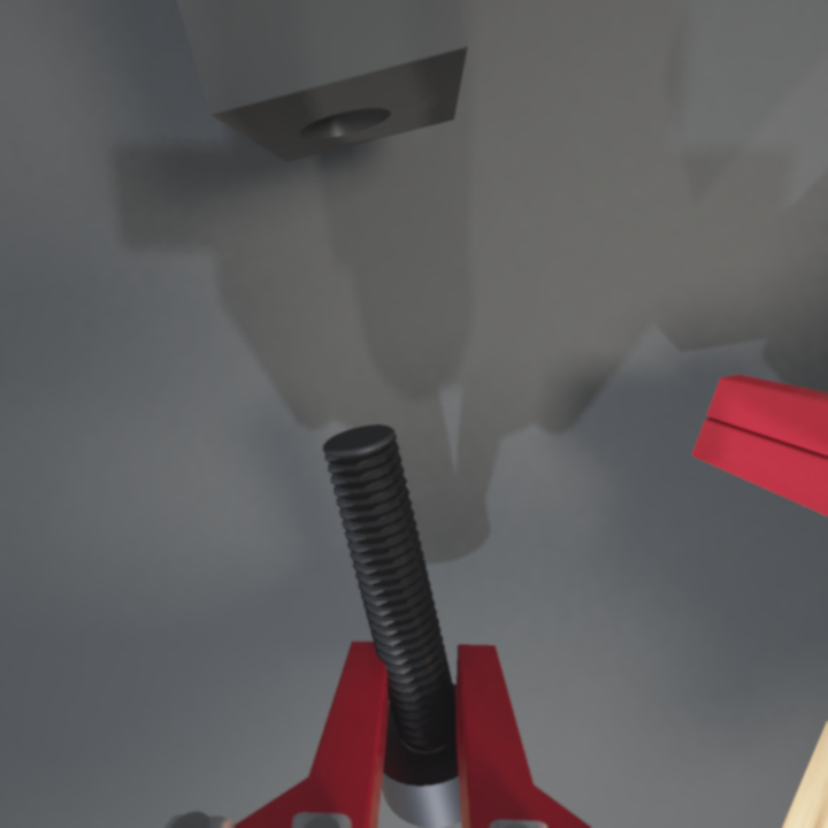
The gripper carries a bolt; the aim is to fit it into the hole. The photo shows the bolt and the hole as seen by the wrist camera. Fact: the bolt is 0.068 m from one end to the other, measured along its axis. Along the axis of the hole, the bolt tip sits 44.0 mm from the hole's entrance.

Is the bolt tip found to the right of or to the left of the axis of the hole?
left
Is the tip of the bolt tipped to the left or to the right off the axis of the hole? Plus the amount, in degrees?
1.0° right
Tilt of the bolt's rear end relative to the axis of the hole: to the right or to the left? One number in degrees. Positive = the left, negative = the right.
1.0
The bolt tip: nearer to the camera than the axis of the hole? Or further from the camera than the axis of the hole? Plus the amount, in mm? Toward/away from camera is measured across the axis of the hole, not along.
2.6 mm nearer
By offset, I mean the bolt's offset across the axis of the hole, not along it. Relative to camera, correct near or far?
Far
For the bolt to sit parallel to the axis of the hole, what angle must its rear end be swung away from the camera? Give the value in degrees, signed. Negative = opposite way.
-1.5
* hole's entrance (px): [345, 124]
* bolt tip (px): [358, 437]
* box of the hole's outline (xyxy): [300, 108, 390, 138]
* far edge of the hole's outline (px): [345, 134]
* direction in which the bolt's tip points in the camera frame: [-0.20, -0.94, -0.28]
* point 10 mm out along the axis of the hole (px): [363, 198]
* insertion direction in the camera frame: [-0.22, -0.94, -0.26]
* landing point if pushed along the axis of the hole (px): [278, 134]
